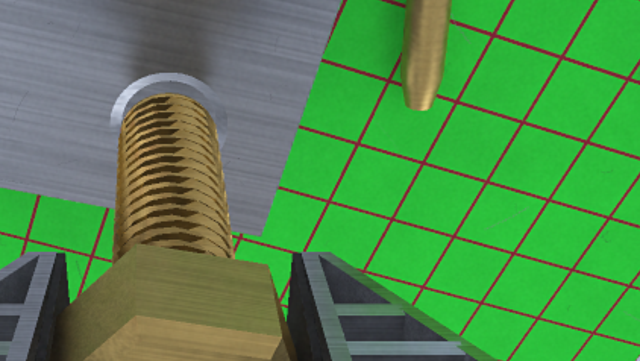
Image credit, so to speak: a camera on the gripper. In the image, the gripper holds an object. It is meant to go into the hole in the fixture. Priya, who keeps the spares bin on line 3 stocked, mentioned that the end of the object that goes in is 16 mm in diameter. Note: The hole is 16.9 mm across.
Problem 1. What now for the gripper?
Move the object 5 mm further from the camera. Then push it straight in.
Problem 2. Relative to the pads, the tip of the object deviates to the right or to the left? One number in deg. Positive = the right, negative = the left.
-1.9
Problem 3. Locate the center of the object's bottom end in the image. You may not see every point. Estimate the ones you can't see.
(167, 134)
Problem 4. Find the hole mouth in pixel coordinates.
(168, 126)
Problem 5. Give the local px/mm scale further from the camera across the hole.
5.0
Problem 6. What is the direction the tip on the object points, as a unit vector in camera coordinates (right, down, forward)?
[-0.03, -0.54, 0.84]
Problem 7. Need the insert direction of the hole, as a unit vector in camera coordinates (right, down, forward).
[0.00, -0.52, 0.85]
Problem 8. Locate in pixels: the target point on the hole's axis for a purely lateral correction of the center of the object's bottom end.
(168, 160)
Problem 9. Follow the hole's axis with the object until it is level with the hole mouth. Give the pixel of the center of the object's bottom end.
(168, 101)
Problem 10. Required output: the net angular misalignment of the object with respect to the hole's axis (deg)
2.2 deg
